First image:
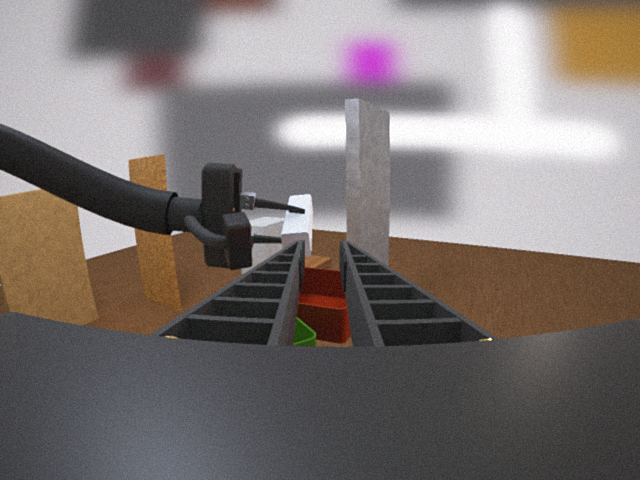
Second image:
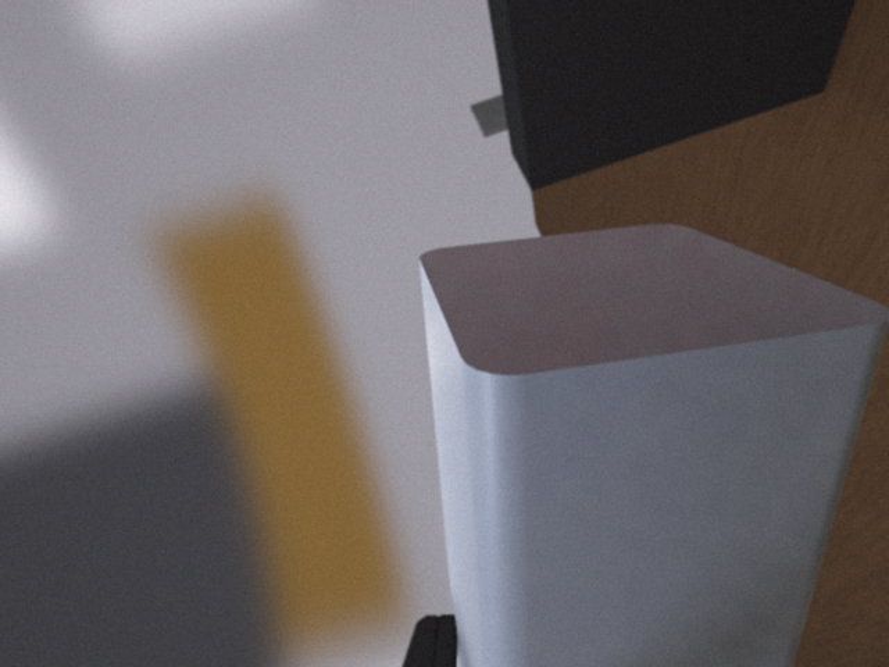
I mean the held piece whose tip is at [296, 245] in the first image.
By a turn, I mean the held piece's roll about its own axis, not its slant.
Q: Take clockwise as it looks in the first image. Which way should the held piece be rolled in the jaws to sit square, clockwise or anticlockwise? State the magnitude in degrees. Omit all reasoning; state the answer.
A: 12 degrees clockwise
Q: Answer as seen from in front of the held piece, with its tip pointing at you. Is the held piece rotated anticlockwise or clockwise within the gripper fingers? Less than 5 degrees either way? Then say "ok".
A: Anticlockwise
